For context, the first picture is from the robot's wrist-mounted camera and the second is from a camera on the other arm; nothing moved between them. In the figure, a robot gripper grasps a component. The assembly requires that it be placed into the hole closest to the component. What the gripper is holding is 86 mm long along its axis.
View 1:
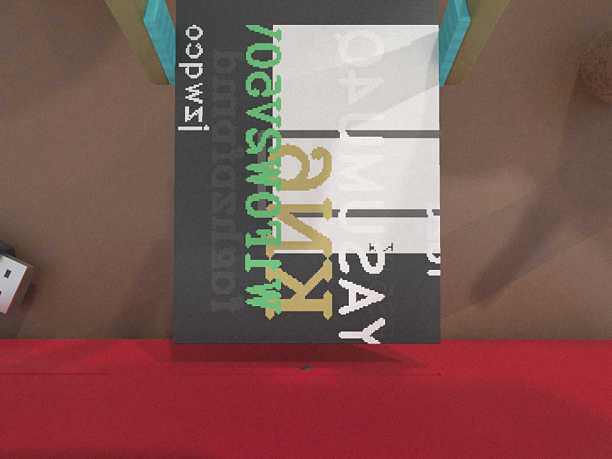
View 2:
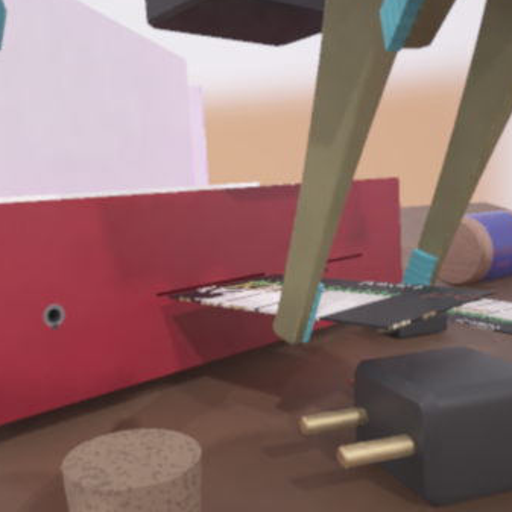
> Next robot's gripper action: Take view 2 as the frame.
It's lined up and straight, so slide it straight in.
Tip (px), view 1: [306, 343]
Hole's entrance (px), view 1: [306, 374]
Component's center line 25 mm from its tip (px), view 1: [306, 220]
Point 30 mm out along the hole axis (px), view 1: [306, 226]
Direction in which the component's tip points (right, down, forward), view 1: [0.00, 1.00, -0.02]
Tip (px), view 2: [225, 285]
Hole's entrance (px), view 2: [214, 283]
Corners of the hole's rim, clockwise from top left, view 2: [158, 292], [263, 272], [263, 276], [158, 296]
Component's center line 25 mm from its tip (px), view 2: [275, 290]
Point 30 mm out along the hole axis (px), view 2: [273, 290]
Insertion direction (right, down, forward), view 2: [-0.64, -0.04, 0.77]
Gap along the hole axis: 6 mm
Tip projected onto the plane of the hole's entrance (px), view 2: [214, 284]
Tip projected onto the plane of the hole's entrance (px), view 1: [306, 374]
